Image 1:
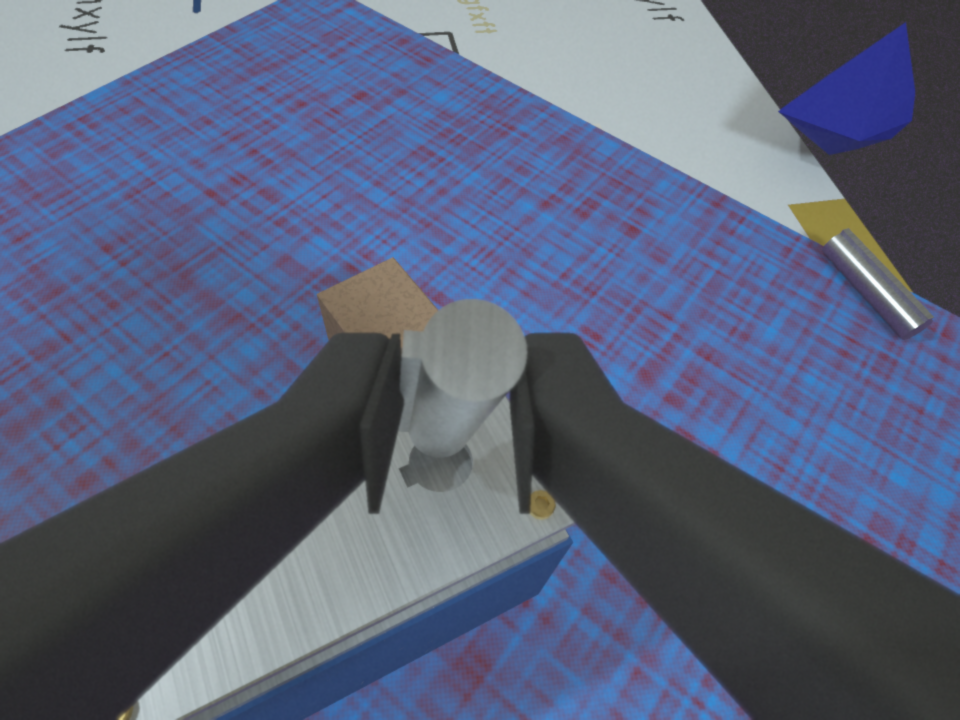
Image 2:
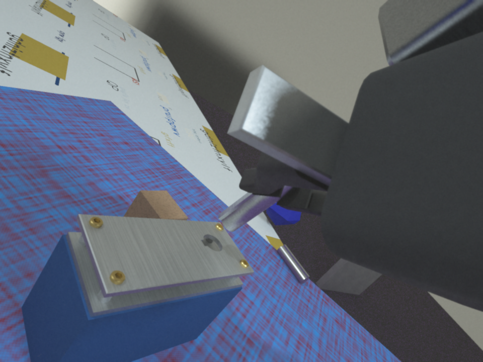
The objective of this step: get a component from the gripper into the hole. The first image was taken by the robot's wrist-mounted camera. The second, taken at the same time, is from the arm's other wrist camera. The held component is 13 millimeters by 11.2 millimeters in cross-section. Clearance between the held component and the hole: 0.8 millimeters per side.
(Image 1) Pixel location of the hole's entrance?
[440, 461]
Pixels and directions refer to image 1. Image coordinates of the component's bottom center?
[439, 425]
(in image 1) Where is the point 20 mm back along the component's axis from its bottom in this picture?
[450, 401]
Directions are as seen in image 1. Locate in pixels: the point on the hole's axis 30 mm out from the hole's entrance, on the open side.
[442, 385]
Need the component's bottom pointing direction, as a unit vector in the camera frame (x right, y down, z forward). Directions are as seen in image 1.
[-0.14, 0.27, 0.95]
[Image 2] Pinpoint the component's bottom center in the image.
[229, 222]
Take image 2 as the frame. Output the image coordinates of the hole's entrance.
[213, 242]
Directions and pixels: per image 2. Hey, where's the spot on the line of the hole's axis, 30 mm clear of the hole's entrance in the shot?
[244, 203]
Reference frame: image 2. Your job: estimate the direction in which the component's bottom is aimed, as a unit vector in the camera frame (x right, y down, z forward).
[-0.67, 0.54, 0.51]
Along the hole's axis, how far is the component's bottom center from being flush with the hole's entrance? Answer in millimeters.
16 mm
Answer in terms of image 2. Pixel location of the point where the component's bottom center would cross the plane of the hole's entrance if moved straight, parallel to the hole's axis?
[212, 242]
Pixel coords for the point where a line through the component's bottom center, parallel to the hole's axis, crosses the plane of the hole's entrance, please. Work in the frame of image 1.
[439, 462]
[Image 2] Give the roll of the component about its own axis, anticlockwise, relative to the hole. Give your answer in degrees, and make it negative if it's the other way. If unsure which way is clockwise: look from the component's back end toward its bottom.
-27
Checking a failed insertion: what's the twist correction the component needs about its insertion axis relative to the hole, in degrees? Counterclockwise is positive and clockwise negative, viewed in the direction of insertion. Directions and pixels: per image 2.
27°
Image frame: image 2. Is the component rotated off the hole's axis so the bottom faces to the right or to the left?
Left
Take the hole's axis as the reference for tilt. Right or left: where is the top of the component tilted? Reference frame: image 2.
right
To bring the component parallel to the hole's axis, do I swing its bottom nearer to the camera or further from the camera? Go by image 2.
Nearer
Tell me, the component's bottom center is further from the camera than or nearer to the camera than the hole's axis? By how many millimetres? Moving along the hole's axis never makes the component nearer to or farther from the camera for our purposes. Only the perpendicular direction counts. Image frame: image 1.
0 mm
